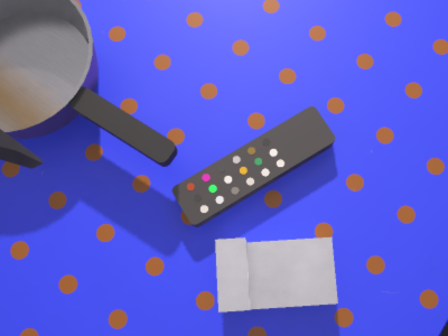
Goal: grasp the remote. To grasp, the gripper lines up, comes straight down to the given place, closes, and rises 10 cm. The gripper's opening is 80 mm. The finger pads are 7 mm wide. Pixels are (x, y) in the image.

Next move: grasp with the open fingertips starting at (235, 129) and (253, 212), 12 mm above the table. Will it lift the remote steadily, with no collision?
Yes
